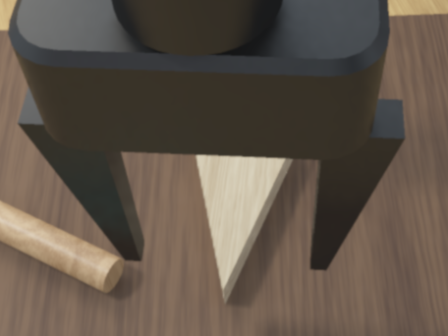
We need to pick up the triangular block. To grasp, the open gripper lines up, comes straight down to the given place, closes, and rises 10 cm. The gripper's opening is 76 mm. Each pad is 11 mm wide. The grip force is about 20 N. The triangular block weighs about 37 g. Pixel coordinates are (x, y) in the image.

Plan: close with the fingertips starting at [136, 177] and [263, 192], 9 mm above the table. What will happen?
A finger hits the triangular block on the way in.
